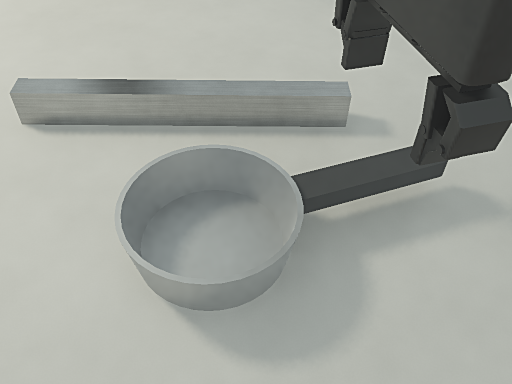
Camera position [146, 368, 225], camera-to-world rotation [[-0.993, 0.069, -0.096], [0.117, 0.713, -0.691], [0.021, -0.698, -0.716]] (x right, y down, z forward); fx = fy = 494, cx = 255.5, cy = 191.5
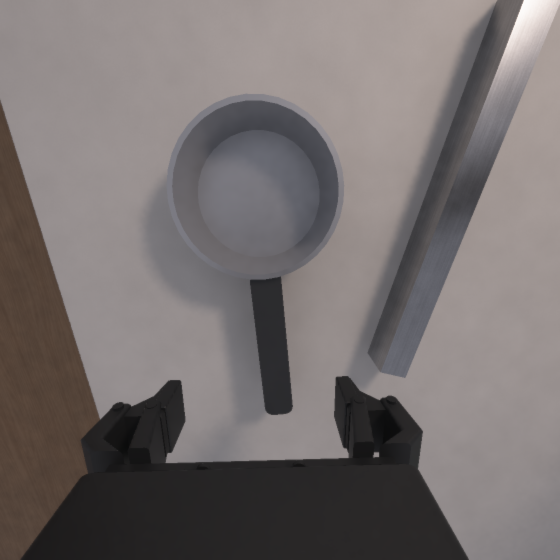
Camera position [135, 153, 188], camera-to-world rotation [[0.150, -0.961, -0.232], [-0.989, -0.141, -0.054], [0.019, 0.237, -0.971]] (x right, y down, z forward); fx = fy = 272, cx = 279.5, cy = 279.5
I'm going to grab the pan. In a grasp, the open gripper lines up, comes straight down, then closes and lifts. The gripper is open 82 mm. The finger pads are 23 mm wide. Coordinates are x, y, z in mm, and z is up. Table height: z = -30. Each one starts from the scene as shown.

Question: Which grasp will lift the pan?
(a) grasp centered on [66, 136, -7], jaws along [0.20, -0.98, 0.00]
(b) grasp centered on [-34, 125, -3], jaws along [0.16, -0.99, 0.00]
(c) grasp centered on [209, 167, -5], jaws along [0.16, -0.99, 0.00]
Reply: (a)

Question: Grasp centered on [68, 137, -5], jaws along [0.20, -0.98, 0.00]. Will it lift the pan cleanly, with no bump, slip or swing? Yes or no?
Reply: Yes

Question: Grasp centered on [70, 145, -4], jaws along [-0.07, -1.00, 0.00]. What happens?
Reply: It's held firmly, and lifts cleanly.
